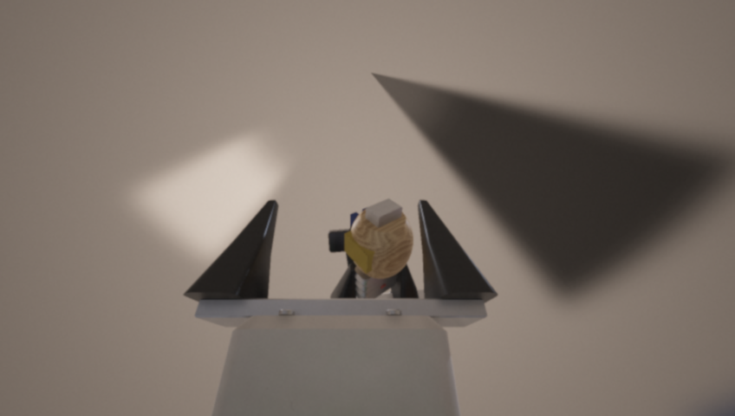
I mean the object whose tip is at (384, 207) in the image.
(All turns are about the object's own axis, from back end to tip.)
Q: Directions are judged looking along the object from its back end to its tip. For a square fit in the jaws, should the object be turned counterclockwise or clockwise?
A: Counterclockwise
